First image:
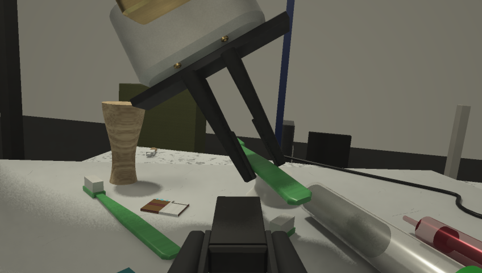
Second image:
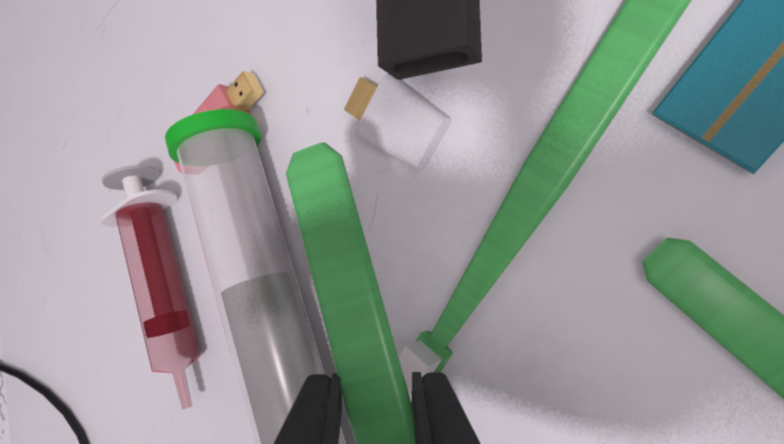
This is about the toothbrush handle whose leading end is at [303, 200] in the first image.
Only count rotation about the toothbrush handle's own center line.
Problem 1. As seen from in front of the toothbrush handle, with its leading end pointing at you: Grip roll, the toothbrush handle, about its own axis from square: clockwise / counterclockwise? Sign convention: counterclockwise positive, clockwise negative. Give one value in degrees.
-17
